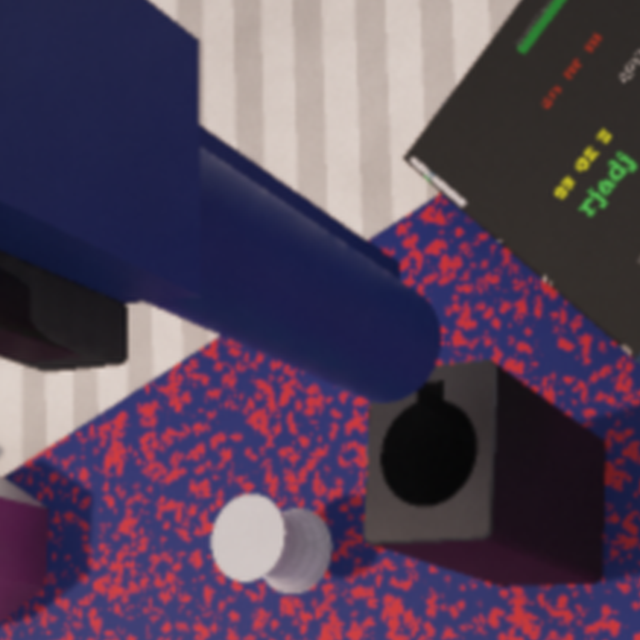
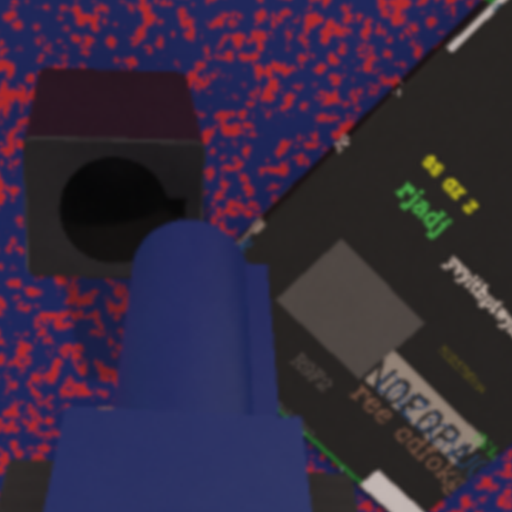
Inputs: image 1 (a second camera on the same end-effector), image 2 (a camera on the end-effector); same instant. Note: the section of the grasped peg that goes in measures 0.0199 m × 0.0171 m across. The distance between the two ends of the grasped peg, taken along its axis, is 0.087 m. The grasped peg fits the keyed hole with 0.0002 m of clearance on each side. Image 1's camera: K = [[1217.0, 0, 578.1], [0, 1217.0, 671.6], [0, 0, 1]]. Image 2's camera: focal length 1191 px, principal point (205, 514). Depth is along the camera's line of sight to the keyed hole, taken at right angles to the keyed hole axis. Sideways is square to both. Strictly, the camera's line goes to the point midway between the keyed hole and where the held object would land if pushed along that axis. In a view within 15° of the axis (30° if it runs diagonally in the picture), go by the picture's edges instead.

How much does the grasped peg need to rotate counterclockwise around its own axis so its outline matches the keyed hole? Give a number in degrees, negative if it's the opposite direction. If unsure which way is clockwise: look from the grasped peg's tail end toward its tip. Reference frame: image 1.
0
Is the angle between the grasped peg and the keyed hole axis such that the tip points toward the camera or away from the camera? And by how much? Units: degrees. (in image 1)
away, 5 degrees
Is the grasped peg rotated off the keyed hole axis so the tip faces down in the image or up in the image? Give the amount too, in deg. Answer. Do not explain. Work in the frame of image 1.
up, 2 degrees
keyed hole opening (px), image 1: (428, 452)
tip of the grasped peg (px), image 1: (390, 345)
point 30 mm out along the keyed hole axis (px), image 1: (320, 399)
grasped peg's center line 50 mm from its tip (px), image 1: (170, 225)
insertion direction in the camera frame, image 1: [0.37, 0.08, 0.92]
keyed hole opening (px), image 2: (114, 211)
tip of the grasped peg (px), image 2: (189, 271)
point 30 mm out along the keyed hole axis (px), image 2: (115, 280)
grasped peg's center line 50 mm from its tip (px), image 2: (181, 450)
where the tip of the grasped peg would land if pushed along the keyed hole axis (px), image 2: (183, 232)
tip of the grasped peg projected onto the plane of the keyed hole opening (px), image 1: (448, 381)
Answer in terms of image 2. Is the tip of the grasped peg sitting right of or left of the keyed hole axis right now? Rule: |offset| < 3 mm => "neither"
right
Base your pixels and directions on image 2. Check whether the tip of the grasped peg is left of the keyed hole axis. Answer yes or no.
no
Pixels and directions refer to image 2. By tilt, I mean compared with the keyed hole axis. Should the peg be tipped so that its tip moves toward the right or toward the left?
Its tip should move toward the left.
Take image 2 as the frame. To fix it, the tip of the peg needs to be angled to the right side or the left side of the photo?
It needs to be angled to the left side.
